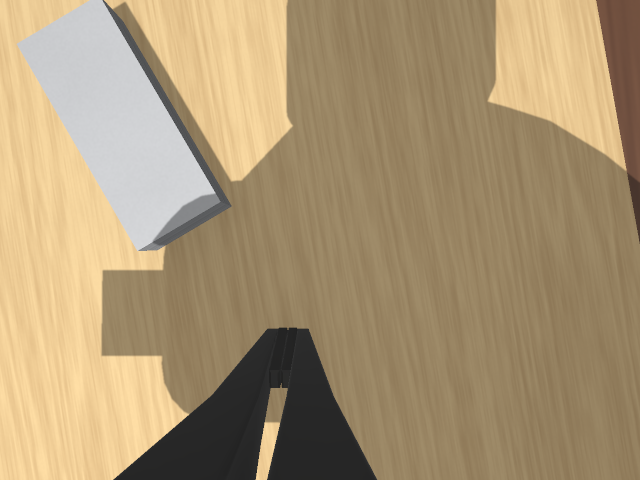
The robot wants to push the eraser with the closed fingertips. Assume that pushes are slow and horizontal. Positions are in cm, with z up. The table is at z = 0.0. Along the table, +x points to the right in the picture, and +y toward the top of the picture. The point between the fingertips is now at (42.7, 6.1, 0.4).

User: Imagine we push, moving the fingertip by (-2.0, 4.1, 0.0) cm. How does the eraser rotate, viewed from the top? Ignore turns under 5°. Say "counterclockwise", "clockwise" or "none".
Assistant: counterclockwise

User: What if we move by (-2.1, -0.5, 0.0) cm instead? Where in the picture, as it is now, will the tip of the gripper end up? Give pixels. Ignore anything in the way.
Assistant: (210, 353)
